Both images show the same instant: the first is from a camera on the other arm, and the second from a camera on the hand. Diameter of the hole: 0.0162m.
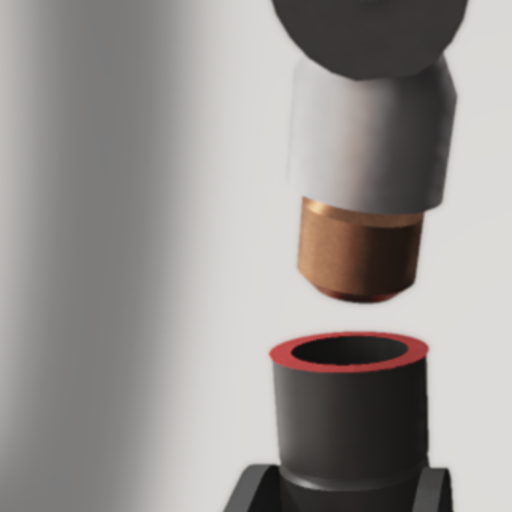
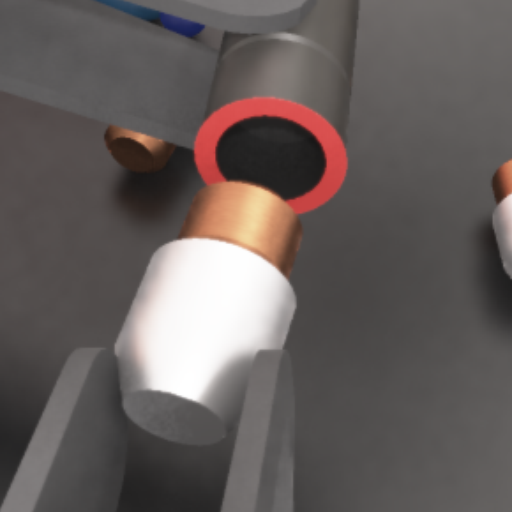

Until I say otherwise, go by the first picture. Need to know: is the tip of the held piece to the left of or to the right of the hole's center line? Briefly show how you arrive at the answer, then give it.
Tip at (355, 287), hole at (350, 349)
Gap along the axis ≈ 9.1 mm
Pushed straight in, it lands at (358, 353)
Its miss has a component of 7.8 px to the right
Scale that way ≈ 7.36 px/mm
Offset = 7.8 / 7.36 = 1.1 mm
Final answer: Right
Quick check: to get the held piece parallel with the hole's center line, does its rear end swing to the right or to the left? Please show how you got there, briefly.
Tip at (355, 287)
20 mm back along its center line: (371, 141)
If it were straight, that would be at (348, 135)
The difference has a component of 21.5 px to the right
At about 7.98 px/mm, that's 21.5 / 7.98 = 2.7 mm
Its rear end leans asin(2.7 / 20) = 8° that way, so its tip points to the left
Final answer: Left
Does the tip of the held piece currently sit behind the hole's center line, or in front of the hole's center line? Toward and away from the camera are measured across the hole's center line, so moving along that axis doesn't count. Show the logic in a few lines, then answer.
The first picture: tip at (355, 287), hole at (350, 349)
The second picture: tip at (252, 207), hole at (270, 159)
Let g be the gap along the axis, d the offset away from the first picture's camera, and s the offset to the right in the first picture
s ≈ 1.1 mm
In the first picture it looks 8.3 mm out along the axis: 0.97 g + 0.26 d = 8.3
In the second picture it looks -1.5 mm across the axis (right is positive): 0.96 d + 0.27 s = -1.5
Solving: g = 9.1 mm, d = -1.9 mm
Final answer: In front
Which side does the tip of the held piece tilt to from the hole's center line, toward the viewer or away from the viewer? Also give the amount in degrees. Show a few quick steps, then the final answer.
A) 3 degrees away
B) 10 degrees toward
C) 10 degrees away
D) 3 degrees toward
If it were straight, the held piece would be seen about 78° from end-on
It's seen about 68° from end-on
Its rear end leans 78 - 68 = 10° toward the viewer, so its tip points away from the viewer
Final answer: C
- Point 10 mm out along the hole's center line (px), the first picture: (347, 279)
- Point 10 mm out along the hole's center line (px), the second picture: (263, 205)
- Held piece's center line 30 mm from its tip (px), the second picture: (185, 388)
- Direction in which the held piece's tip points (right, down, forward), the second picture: [0.20, -0.78, 0.59]
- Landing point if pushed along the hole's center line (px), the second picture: (259, 165)
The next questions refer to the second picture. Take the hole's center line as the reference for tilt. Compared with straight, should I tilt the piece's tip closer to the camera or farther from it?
Farther from the camera.
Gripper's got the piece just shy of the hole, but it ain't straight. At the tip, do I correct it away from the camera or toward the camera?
Away
